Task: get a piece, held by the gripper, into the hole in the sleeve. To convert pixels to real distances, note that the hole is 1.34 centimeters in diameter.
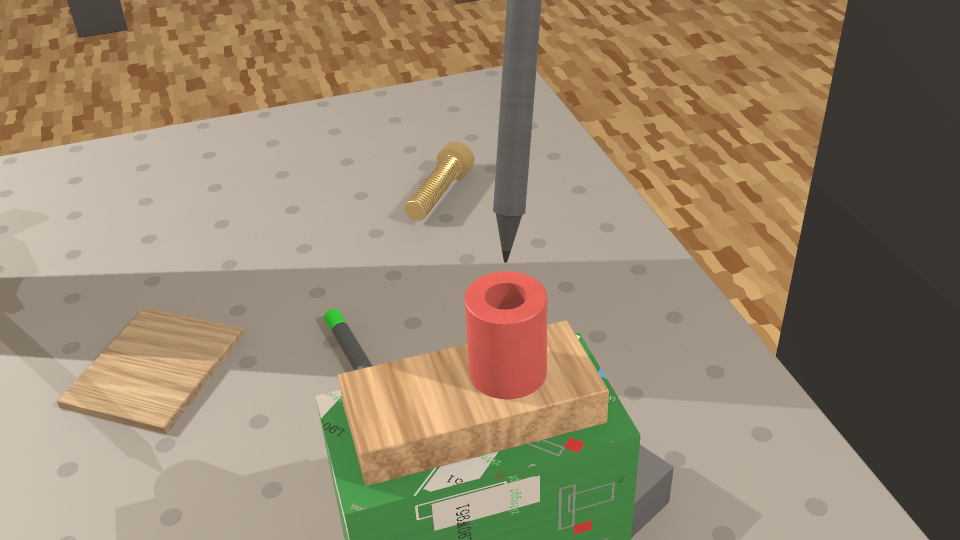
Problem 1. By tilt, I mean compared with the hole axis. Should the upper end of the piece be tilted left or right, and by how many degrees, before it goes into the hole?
Left, 5.5 degrees

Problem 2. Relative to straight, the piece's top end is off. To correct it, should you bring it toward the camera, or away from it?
toward

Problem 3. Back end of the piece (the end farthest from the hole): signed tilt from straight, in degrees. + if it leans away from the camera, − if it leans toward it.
18.9°

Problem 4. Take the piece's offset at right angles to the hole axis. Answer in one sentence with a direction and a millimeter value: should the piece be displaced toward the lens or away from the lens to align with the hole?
It should be displaced 2 mm toward the lens.
